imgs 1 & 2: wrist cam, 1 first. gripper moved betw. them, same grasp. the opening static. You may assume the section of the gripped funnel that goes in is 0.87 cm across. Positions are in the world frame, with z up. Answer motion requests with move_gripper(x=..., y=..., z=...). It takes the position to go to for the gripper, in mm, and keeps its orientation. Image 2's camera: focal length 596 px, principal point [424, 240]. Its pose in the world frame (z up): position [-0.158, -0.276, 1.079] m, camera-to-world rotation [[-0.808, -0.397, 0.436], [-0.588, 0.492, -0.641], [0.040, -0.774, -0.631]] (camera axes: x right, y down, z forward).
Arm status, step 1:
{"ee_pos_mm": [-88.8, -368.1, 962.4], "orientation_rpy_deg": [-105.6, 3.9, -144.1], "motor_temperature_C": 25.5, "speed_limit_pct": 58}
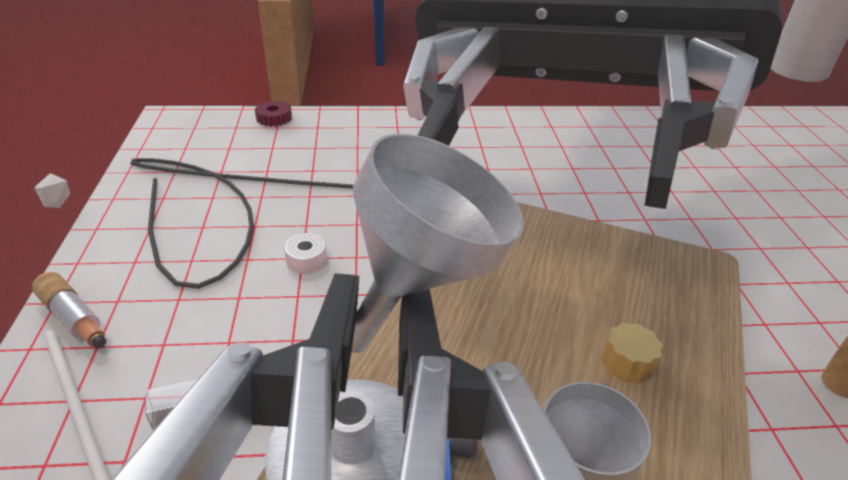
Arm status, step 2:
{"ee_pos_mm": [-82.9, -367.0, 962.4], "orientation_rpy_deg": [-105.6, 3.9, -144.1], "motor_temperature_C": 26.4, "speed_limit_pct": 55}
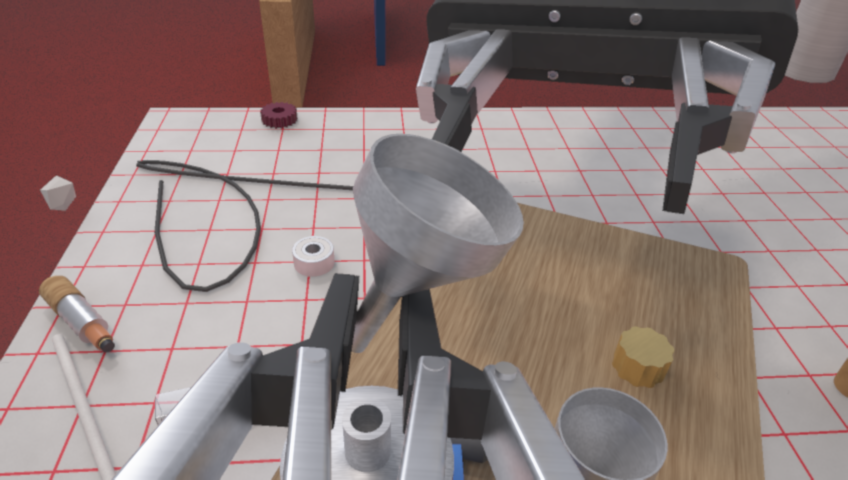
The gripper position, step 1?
[-88.8, -368.1, 962.4]
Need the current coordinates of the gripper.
[-82.9, -367.0, 962.4]
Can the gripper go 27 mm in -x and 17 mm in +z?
move_gripper(x=-109.9, y=-367.0, z=979.4)
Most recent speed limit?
55%
